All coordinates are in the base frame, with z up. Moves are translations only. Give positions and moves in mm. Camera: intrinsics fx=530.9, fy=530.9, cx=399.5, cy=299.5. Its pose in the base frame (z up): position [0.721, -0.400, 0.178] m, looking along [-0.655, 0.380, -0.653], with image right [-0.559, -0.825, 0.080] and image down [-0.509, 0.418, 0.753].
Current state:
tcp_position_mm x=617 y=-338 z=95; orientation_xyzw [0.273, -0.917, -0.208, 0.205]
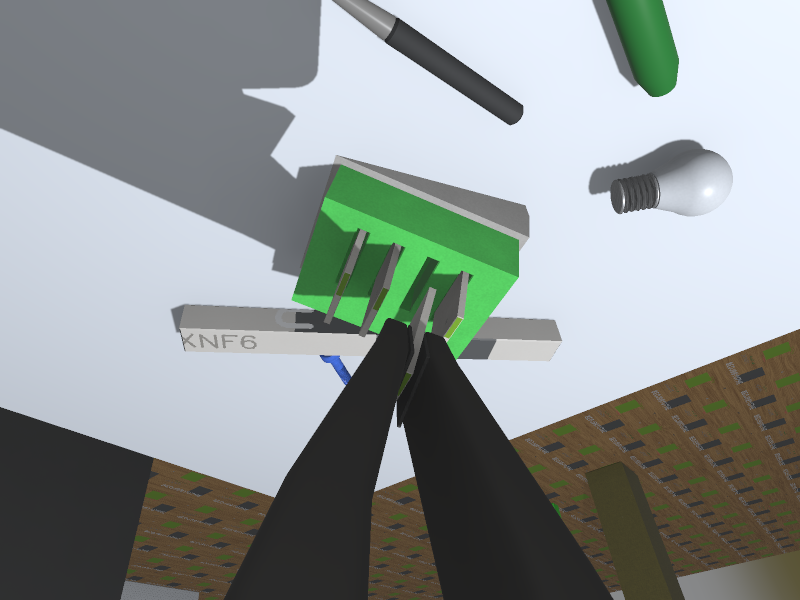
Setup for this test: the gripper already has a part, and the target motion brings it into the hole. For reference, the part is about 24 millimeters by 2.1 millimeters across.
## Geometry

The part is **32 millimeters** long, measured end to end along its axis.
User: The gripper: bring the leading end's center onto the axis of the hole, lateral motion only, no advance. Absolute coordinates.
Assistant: x=614 y=-332 z=95
